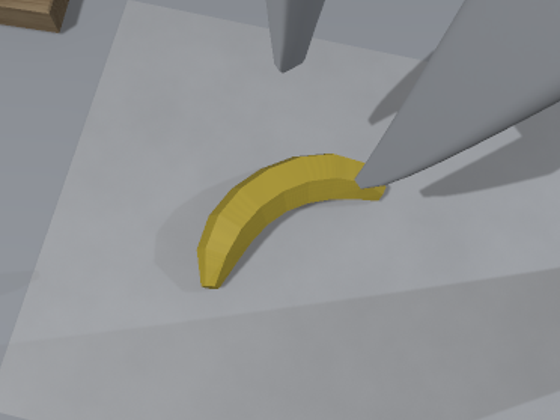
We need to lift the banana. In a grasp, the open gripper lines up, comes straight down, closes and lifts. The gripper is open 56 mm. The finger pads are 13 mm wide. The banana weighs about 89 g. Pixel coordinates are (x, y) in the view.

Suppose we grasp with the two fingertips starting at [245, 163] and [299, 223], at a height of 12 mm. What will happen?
It's held firmly, and lifts cleanly.
